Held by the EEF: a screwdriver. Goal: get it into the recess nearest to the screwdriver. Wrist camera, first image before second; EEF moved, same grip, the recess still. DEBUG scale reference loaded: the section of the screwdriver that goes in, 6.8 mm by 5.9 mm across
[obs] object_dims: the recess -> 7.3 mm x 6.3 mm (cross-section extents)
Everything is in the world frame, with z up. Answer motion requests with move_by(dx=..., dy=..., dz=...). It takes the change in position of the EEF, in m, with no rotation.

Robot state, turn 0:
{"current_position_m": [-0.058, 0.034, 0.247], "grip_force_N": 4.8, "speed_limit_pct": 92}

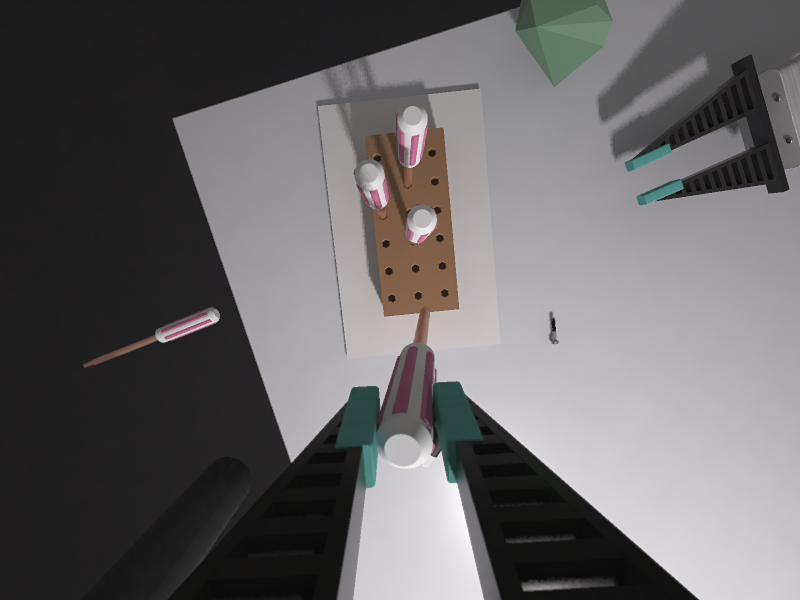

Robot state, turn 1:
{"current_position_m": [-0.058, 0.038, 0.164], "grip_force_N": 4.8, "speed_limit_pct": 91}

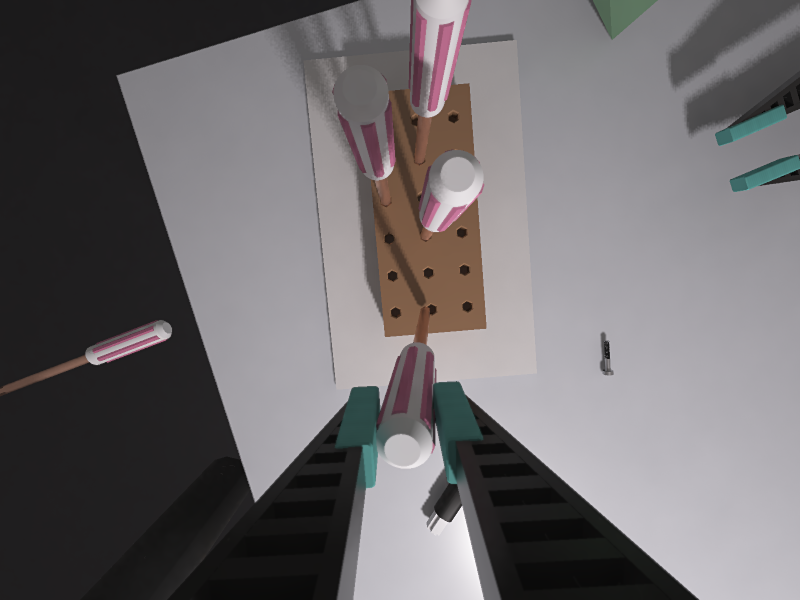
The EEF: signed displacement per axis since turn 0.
[0.000, 0.004, -0.083]
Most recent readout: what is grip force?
4.8 N
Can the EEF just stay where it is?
move_by(dx=0.000, dy=0.000, dz=0.000)
